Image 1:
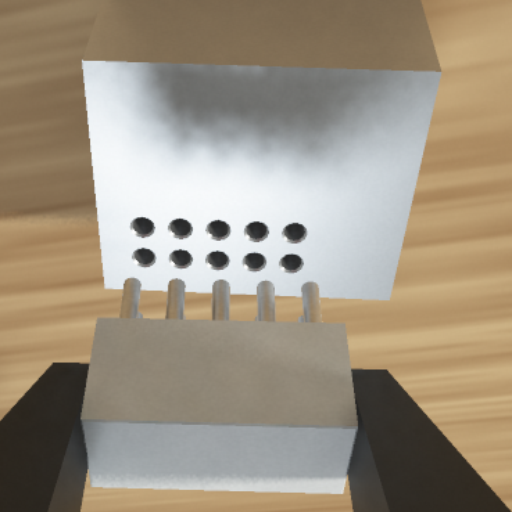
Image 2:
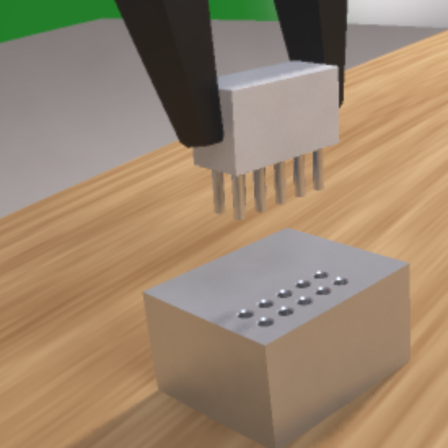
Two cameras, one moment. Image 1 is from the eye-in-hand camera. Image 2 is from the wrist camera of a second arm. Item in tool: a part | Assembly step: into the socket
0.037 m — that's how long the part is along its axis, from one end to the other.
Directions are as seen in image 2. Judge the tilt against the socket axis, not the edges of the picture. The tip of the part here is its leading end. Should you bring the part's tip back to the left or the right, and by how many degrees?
The right, 2°
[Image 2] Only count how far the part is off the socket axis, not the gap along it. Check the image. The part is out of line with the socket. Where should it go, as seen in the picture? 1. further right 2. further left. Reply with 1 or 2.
1
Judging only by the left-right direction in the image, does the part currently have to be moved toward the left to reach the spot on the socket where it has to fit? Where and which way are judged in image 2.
No
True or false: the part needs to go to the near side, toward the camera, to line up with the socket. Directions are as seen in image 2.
True
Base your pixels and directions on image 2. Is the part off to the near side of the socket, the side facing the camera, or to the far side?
far
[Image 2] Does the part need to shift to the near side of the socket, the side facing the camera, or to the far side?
near
